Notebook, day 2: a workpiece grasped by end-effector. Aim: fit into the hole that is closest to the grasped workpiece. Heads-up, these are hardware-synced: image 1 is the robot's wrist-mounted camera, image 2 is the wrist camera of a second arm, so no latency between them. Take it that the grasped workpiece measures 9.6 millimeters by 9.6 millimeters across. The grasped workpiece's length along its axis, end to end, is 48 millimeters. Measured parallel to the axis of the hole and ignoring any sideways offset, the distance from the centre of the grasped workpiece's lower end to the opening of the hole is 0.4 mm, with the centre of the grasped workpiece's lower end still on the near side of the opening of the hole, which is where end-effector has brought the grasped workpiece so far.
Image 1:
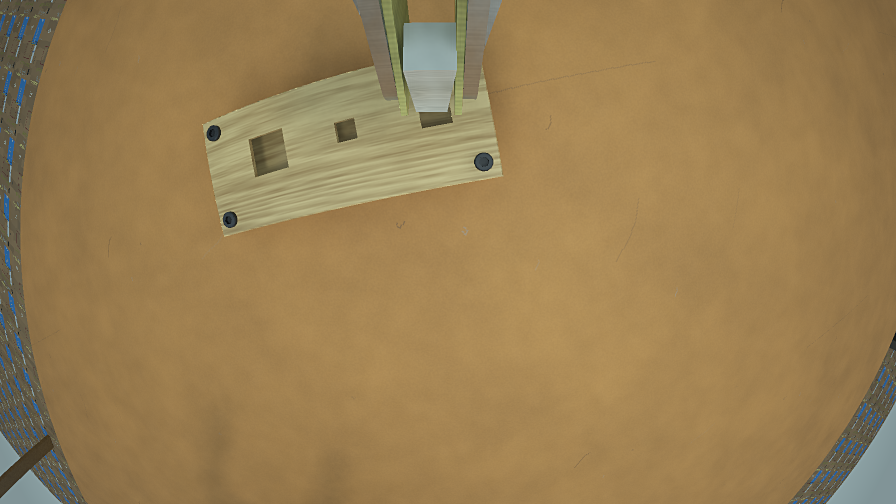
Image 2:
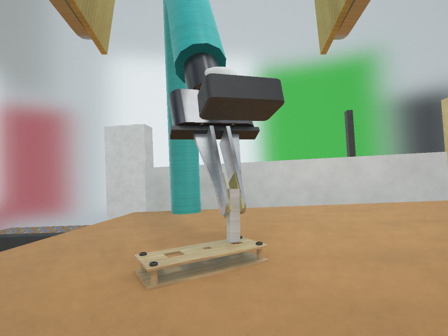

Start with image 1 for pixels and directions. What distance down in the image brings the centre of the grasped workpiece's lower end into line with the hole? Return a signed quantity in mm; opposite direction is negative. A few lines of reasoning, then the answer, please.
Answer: Tip at (431, 96), hole at (434, 110)
Gap along the axis ≈ 0.4 mm
Pushed straight in, it lands at (431, 97)
Its miss has a component of 13.3 px up in the image
Scale that way ≈ 3.09 px/mm
Offset = 13.3 / 3.09 = 4.3 mm
So: 4.3
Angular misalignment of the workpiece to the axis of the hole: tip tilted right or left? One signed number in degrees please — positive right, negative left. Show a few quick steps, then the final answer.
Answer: Tip at (431, 96)
30 mm back along its center line: (430, 71)
If it were straight, that would be at (425, 70)
The difference has a component of 5.1 px right
At about 4.4 px/mm, that's 5.1 / 4.4 = 1.2 mm
Its top leans asin(1.2 / 30) = 2° that way, so its tip points left
So: -2
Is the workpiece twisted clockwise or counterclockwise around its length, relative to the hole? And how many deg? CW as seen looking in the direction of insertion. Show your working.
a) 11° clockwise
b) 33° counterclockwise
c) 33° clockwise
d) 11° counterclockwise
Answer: Across its tip, its midline runs from (416, 97) to (447, 96)
Matched to the hole, that would run from (416, 99) to (446, 94)
So it's rolled about 11° clockwise
So: a
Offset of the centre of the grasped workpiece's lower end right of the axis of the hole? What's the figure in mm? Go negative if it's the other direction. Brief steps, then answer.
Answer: Tip at (431, 96), hole at (434, 110)
Gap along the axis ≈ 0.4 mm
Pushed straight in, it lands at (431, 97)
Its miss has a component of 2.8 px left
Scale that way ≈ 3.23 px/mm
Offset = 2.8 / 3.23 = 0.9 mm
So: -0.9
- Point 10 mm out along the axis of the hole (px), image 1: (433, 104)
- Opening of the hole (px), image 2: (236, 242)
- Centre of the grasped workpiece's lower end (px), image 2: (233, 241)
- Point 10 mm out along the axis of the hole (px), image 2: (235, 231)
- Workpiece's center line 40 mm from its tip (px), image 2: (232, 197)
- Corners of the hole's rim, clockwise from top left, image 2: (228, 242), (237, 240), (243, 242), (234, 244)
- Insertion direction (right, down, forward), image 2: [0.05, 1.00, -0.04]
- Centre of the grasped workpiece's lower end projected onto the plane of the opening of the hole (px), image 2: (233, 241)
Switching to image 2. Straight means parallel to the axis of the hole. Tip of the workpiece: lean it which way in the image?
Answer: Right
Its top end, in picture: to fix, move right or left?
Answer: left
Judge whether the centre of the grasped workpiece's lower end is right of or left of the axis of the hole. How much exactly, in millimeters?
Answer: Left, 2.2 mm
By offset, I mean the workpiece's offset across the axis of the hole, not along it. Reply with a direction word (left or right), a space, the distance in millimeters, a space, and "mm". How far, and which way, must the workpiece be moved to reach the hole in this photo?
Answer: right 2.2 mm
